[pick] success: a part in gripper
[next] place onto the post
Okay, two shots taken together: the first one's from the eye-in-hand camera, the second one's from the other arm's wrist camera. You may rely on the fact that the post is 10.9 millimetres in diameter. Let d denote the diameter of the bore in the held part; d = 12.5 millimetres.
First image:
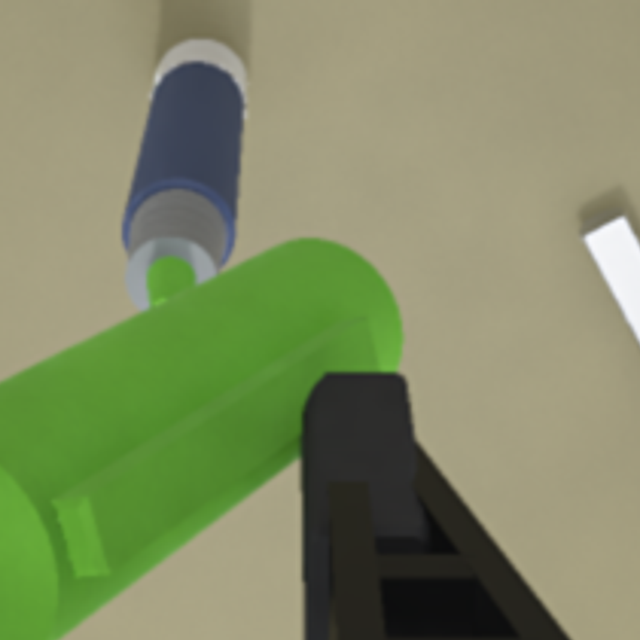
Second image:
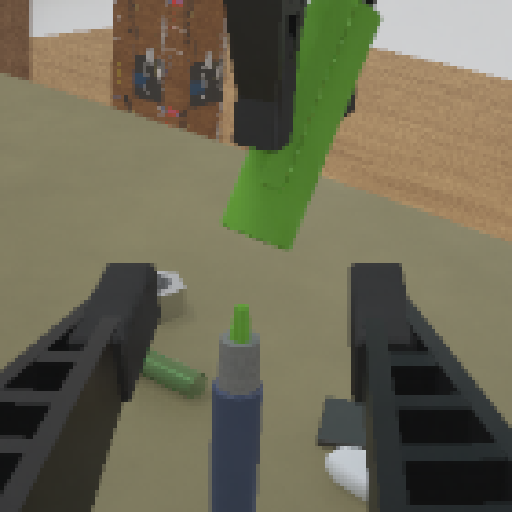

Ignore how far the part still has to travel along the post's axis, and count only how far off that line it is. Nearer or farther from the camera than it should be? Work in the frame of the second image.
nearer
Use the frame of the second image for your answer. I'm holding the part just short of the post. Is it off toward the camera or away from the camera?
It's off toward the camera.
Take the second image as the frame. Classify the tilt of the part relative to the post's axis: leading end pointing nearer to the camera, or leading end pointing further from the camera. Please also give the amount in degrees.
Nearer, 20 deg
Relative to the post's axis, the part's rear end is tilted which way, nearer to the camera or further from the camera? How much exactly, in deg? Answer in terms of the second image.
Further, 20 deg
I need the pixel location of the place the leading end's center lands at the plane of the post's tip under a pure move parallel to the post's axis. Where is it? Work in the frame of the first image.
(314, 222)
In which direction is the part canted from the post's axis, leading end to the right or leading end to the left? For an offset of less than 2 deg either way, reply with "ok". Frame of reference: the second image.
Left
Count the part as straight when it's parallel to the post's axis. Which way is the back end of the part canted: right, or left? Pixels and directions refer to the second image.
It's canted right.
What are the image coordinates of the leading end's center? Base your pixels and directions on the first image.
(318, 327)
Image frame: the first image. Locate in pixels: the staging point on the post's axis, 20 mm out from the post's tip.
(152, 402)
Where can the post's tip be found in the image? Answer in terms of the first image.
(166, 313)
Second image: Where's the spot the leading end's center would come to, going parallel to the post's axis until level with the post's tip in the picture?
(248, 343)
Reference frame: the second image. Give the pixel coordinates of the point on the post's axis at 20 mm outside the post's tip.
(246, 229)
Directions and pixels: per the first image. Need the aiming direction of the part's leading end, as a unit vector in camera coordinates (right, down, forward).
[0.43, -0.31, 0.85]
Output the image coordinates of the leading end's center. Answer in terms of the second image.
(255, 237)
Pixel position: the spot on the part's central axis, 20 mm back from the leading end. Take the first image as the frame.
(209, 395)
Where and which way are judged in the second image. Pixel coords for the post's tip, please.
(241, 305)
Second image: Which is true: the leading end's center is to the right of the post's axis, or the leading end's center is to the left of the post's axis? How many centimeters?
Right, 0.20 cm
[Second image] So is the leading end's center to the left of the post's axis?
No
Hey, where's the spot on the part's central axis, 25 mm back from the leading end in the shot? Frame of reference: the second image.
(298, 126)
